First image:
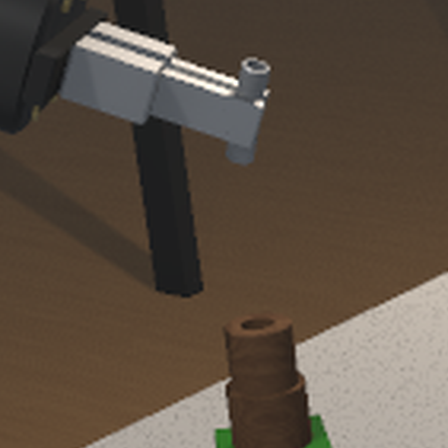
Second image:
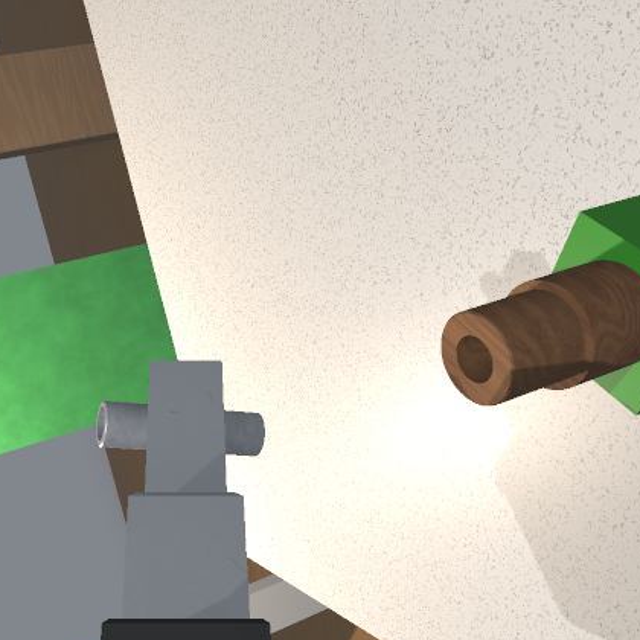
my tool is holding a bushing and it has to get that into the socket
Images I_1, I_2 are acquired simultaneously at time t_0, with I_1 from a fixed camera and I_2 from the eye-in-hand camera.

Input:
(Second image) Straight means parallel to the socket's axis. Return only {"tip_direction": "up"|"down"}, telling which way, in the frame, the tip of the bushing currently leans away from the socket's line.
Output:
{"tip_direction": "down"}
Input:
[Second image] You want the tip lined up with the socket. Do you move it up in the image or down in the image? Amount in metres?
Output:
up, 0.0001 m
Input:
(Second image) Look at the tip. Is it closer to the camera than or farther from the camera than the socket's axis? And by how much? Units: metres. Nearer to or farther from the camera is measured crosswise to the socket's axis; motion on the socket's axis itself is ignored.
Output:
farther, 0.0020 m
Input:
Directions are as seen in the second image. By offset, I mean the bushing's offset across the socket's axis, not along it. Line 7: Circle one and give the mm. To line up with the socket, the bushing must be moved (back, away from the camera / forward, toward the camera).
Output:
Forward, toward the camera, 2.0 mm
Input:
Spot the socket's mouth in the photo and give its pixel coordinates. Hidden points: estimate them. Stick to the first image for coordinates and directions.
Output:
(257, 323)
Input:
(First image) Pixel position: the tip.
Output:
(239, 157)
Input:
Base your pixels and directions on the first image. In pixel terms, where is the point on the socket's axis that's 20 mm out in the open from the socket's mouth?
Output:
(249, 260)
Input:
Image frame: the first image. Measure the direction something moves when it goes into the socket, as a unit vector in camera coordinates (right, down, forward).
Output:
[0.06, 0.91, 0.41]
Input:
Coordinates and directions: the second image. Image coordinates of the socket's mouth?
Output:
(474, 359)
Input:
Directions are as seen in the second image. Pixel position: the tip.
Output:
(255, 434)
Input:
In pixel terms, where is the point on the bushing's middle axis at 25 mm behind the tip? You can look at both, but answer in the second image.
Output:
(126, 425)
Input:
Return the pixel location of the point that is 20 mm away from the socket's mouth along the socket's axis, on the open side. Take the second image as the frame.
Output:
(395, 386)
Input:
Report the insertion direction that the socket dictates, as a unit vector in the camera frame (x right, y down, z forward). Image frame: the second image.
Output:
[0.91, -0.27, 0.32]
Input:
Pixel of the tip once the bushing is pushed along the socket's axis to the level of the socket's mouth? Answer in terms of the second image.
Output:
(468, 362)
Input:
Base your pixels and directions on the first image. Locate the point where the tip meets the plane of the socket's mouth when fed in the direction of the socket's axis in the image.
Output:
(260, 321)
